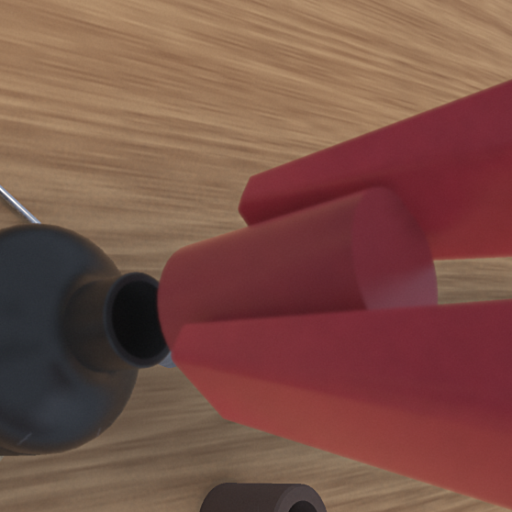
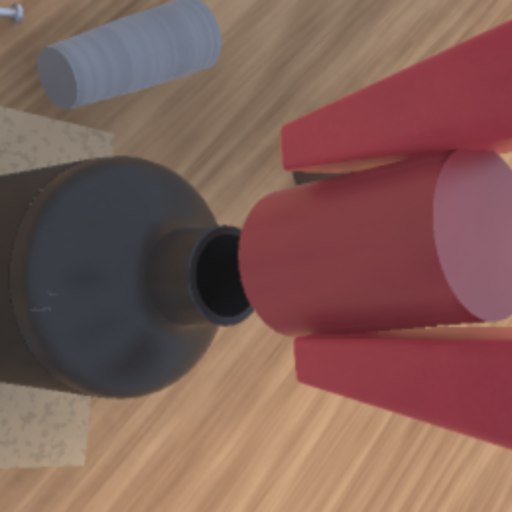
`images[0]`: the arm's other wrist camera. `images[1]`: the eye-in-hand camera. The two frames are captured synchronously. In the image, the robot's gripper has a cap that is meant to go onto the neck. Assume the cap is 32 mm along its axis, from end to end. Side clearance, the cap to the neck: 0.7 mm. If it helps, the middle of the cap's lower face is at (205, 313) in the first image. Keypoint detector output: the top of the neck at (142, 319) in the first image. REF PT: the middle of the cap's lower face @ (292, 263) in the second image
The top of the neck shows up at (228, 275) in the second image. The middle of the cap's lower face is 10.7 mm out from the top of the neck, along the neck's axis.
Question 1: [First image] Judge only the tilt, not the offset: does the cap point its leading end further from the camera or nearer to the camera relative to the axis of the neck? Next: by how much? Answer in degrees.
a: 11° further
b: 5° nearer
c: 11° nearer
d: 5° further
b
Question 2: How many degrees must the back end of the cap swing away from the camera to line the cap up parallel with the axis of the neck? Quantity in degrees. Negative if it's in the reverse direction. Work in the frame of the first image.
-5
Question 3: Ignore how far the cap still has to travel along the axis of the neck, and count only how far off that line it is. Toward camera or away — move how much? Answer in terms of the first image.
3 mm toward the camera.
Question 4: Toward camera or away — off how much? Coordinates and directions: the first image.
3 mm away from the camera.
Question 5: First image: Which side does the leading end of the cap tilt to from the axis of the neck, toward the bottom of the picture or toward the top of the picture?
down
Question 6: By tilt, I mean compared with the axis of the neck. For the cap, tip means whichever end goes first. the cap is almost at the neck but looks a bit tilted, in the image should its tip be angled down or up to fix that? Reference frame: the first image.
its tip should be angled up.
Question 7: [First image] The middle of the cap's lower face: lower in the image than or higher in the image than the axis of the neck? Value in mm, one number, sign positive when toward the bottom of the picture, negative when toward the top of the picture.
+1
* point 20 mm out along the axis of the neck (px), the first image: (237, 302)
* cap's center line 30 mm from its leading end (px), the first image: (386, 270)
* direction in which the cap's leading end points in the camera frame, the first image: [-0.74, 0.19, 0.64]
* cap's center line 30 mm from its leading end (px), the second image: (475, 234)
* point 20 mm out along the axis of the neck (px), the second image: (328, 274)
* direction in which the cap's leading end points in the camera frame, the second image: [-0.70, 0.12, 0.71]
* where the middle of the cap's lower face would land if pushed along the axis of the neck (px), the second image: (241, 264)
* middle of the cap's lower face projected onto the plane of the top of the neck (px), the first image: (156, 322)
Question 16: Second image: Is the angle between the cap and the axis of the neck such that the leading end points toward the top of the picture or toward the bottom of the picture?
down
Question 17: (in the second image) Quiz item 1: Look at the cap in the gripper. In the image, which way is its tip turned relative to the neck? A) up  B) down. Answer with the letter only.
B
